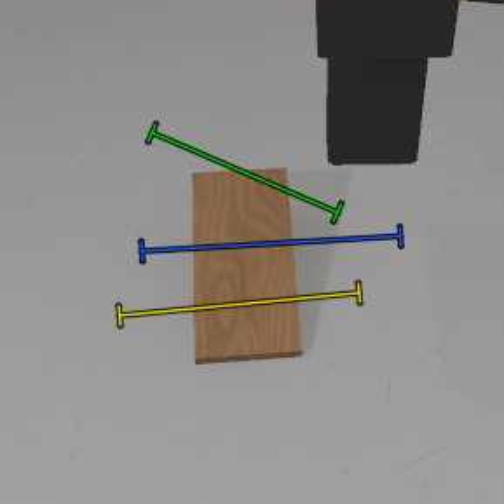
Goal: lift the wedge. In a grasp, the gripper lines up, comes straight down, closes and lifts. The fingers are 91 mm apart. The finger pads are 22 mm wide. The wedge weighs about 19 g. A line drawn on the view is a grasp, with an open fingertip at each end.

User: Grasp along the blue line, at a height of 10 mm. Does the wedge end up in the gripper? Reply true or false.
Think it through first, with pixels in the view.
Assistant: Open fingertips: (141, 251) and (400, 236)
Way in: clear.
The fingers overlap it by 9 mm from their tips.
Width at the pads: 33 mm
Once gripped, the pads press on it head-on.
Weight: about 19 g
Center of mass: (244, 248), 0 mm horizontally from the middle of where it's gripped
The pads can hold that.
Answer: true
